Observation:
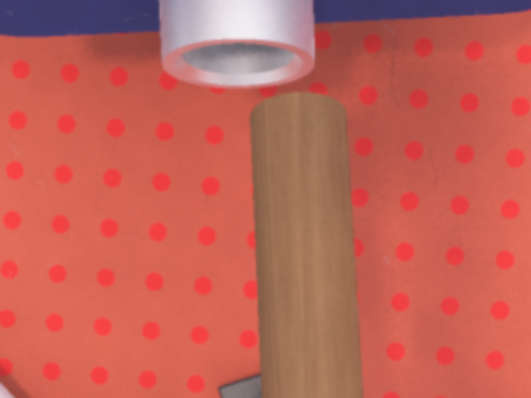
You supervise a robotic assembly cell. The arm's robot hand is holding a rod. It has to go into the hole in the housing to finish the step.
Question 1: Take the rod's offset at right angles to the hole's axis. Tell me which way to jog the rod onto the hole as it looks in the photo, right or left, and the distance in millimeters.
Left, 8.7 millimeters
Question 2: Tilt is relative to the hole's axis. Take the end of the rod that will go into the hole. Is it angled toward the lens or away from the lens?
Away from the lens
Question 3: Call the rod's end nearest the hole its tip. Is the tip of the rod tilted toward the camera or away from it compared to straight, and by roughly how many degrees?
Away from the camera, 13°
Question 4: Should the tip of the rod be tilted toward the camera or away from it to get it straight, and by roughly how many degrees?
Toward the camera, 13°
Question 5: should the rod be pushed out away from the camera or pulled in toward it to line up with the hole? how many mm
pushed out away from the camera, 3.5 mm
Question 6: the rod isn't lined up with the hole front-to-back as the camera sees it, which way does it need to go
back, away from the camera
